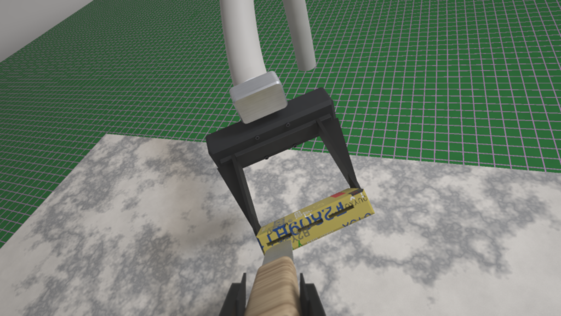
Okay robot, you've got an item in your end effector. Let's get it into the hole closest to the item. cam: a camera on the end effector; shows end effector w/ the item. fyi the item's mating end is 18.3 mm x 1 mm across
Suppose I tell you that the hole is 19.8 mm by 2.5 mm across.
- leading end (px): [278, 243]
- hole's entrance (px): [279, 239]
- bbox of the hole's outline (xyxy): [266, 232, 292, 246]
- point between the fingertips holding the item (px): [272, 307]
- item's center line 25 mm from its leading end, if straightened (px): [278, 251]
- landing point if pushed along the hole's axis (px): [279, 240]

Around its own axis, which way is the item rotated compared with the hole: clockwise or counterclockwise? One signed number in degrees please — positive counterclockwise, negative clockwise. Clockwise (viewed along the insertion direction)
0

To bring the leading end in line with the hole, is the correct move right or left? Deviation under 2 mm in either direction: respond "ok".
ok

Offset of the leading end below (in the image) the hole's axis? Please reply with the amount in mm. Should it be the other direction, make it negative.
0.4
